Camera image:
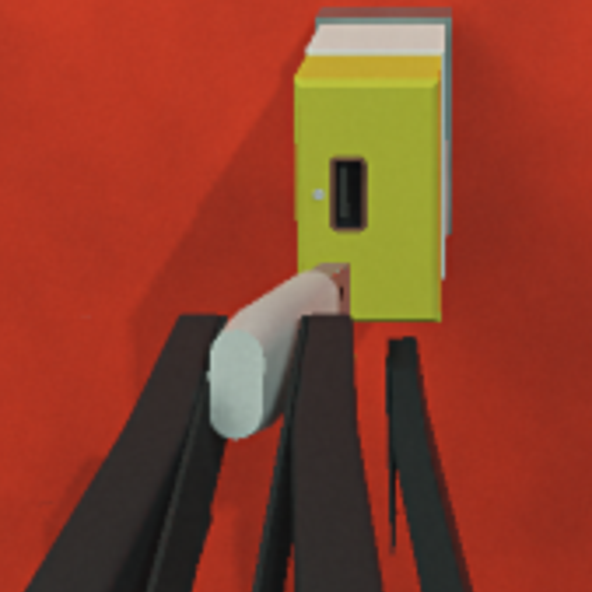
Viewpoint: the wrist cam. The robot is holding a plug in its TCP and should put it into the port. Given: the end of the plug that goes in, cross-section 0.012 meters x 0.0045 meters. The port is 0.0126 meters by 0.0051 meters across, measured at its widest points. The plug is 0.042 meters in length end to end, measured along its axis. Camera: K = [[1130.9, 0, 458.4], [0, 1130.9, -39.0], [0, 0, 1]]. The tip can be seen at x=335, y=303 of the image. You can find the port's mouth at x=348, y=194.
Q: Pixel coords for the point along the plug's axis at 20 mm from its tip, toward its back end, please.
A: x=295, y=336
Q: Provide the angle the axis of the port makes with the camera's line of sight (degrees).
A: 21.0
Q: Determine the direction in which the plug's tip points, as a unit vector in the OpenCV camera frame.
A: [0.15, 0.09, 0.98]
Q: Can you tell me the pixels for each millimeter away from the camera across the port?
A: 5.2
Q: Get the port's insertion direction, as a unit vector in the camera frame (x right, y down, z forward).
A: [0.00, -0.15, 0.99]
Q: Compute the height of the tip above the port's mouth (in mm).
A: 40.4
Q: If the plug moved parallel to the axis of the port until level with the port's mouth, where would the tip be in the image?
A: x=359, y=204
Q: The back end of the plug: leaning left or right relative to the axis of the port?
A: left
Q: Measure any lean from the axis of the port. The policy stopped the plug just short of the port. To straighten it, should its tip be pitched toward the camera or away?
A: Its tip should be pitched toward the camera.
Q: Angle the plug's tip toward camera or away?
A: toward
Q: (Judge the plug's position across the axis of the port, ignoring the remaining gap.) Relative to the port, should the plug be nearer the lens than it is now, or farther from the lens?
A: Nearer
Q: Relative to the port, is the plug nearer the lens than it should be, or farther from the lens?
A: Farther
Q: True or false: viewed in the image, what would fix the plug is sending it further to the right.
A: False
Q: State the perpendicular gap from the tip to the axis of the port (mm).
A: 2.8
